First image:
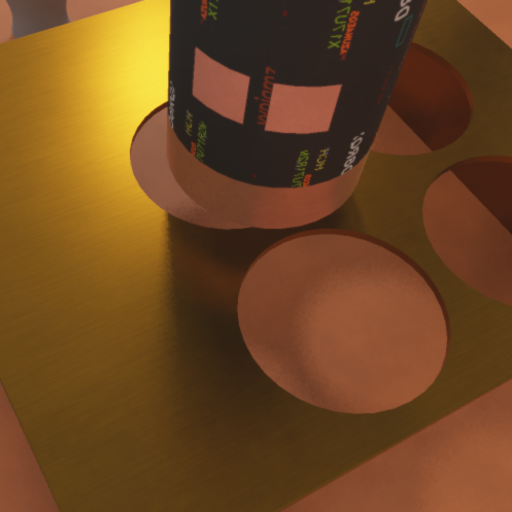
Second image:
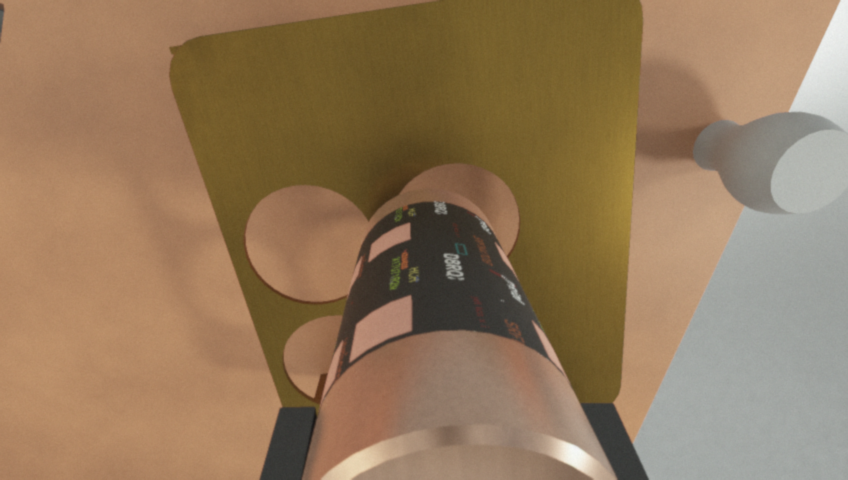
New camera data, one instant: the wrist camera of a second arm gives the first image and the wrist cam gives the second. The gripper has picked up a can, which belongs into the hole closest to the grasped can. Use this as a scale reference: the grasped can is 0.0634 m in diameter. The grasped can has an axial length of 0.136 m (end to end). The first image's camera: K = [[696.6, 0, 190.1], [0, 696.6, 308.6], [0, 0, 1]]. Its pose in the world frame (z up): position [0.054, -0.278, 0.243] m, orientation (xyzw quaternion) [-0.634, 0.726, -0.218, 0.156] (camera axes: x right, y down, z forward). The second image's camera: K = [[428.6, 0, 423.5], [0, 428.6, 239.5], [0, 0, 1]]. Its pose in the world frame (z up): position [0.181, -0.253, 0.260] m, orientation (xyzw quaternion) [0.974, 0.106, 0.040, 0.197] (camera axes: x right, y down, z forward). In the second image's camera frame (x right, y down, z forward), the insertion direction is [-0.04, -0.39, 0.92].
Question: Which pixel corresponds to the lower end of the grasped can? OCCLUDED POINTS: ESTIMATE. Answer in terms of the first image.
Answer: x=263, y=154
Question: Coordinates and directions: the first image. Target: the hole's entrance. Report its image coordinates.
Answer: x=223, y=154
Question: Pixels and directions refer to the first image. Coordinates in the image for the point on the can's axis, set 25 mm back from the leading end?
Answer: x=274, y=95
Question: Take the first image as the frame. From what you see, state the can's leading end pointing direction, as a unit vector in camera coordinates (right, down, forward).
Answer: [-0.05, 0.51, 0.86]
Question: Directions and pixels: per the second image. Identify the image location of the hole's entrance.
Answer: x=455, y=228
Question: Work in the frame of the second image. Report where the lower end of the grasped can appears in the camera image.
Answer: x=428, y=251
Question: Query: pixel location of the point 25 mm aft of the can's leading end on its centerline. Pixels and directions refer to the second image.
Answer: x=431, y=276
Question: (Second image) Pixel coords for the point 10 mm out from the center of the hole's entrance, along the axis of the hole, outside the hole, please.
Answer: x=457, y=236
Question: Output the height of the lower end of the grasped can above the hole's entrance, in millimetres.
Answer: 11
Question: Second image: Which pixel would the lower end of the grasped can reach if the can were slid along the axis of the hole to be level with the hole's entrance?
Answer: x=427, y=242
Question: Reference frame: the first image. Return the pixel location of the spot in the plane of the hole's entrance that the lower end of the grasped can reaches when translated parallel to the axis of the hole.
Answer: x=258, y=177
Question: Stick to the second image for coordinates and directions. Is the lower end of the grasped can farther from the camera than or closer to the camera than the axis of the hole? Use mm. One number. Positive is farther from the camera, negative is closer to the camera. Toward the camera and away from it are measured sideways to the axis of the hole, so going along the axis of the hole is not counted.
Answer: 5
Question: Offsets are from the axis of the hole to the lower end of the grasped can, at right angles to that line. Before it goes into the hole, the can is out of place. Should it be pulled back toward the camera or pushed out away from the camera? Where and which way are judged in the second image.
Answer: Pulled back
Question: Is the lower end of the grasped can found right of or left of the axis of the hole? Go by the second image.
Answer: left
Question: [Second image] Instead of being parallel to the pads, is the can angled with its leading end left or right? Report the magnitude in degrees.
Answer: 0°
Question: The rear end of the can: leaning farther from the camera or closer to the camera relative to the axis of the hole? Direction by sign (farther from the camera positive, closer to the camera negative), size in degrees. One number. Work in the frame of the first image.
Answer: 0
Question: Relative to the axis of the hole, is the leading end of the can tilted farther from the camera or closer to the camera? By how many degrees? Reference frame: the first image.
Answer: 0°
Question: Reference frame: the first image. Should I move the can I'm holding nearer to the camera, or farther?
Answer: I should move it farther.
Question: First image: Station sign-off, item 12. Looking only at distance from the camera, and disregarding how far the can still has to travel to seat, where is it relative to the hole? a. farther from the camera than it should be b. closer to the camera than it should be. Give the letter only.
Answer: b
